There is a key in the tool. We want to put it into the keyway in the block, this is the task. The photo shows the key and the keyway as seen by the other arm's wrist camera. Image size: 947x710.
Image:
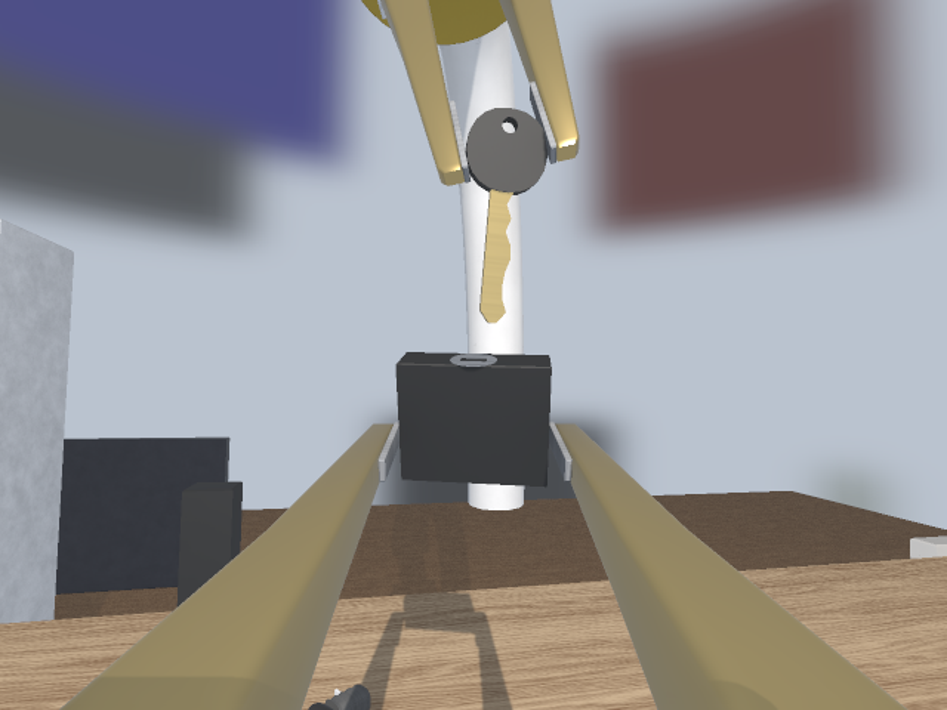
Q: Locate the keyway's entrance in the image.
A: (473, 359)

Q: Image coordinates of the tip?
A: (491, 323)

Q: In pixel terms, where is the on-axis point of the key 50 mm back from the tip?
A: (508, 128)

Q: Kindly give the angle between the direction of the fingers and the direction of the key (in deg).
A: 33 deg

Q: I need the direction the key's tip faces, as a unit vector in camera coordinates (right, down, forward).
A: [-0.08, 1.00, 0.04]

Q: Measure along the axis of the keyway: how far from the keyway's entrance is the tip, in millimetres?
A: 10.6 mm

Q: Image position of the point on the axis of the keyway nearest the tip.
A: (473, 321)

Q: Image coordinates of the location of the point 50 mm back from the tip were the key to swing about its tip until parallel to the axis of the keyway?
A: (492, 111)

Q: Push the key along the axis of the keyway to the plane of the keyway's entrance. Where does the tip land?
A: (491, 362)

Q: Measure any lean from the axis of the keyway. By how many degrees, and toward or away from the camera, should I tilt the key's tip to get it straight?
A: 14 degrees, away from the camera.

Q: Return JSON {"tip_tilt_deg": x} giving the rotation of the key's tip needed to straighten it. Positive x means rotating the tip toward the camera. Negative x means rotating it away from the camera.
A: {"tip_tilt_deg": -14}

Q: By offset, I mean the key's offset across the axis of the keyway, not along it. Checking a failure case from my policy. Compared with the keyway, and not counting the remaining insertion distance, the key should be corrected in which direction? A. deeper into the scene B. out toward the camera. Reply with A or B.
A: A

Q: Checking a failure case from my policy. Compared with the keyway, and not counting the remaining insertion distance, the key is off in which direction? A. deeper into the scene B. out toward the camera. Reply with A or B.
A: B

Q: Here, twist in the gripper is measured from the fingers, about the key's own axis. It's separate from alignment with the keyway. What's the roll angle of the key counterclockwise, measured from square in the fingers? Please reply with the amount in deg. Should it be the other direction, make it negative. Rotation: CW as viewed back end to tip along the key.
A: 11

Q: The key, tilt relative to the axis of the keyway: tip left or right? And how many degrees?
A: left, 5 deg

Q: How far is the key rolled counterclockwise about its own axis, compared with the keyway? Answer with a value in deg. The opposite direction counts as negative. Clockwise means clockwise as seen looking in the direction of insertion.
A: 14

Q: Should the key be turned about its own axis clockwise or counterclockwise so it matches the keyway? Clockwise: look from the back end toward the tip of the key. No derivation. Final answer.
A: clockwise

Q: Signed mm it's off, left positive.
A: -4.8 mm

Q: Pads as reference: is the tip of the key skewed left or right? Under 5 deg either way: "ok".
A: left
